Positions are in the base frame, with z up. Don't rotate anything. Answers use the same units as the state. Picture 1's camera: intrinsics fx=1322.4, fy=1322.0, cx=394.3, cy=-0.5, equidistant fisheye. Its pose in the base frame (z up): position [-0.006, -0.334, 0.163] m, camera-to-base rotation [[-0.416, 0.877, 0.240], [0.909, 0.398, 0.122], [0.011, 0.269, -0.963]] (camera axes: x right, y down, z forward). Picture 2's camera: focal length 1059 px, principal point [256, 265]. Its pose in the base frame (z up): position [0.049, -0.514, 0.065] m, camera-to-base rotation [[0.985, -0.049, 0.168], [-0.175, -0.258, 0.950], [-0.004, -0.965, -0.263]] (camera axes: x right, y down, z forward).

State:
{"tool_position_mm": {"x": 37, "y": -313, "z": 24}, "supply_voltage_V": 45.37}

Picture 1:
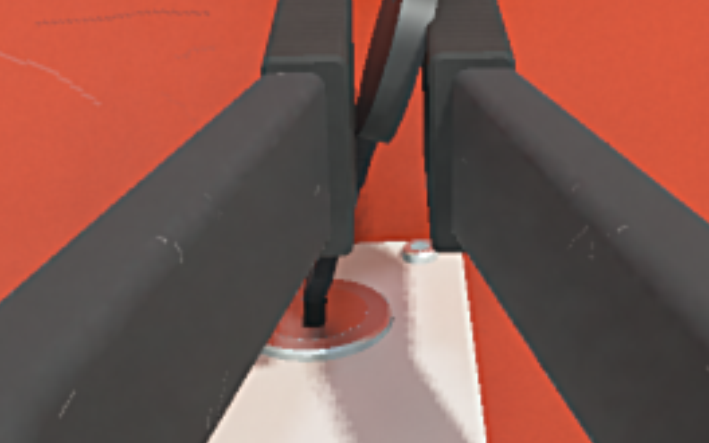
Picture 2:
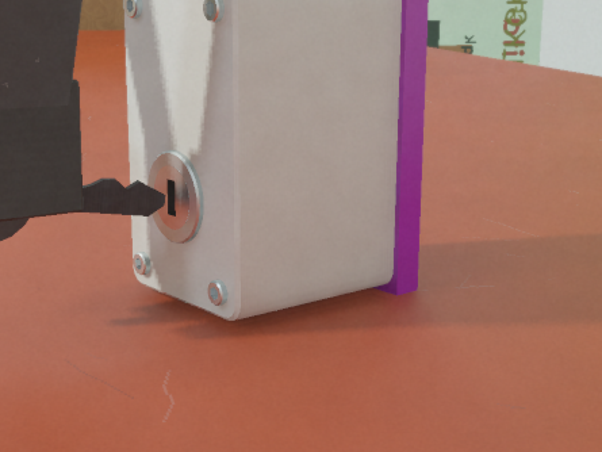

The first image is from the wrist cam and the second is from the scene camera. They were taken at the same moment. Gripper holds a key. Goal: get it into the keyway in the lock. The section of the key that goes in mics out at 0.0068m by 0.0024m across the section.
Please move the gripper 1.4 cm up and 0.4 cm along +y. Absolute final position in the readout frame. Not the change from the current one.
{"x": 37, "y": -309, "z": 38}

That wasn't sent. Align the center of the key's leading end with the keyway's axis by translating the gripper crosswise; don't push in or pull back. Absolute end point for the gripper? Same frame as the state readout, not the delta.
{"x": 37, "y": -313, "z": 24}
